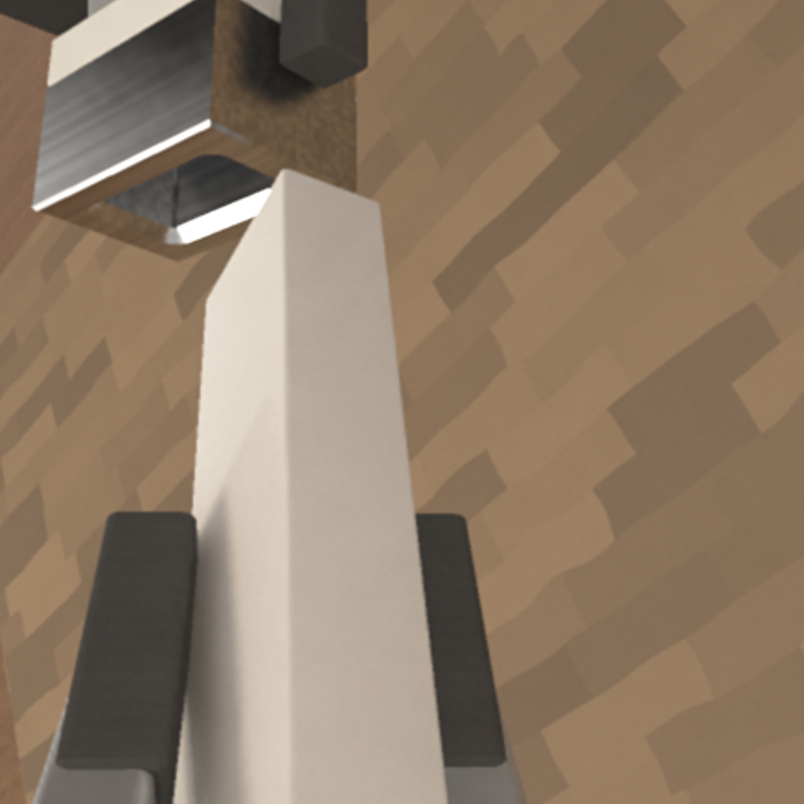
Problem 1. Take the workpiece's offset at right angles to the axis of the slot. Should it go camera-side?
No.
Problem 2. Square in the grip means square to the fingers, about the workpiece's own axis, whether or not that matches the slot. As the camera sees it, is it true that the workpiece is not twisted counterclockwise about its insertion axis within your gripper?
Yes
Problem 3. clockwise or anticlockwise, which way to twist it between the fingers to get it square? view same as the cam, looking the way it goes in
anticlockwise
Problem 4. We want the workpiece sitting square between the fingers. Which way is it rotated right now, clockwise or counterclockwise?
Right now it's rotated clockwise, by 24°.
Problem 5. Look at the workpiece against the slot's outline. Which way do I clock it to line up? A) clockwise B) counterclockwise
A
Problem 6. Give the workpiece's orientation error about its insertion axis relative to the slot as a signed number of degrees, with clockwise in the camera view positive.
-20°
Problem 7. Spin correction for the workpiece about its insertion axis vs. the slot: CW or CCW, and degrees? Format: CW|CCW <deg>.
CW 20
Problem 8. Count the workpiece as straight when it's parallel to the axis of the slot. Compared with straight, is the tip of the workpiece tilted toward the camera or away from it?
The tip is tilted 26° away from the camera.
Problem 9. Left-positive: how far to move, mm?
10.9 mm
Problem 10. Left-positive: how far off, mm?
-10.9 mm
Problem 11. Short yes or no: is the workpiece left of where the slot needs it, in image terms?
No
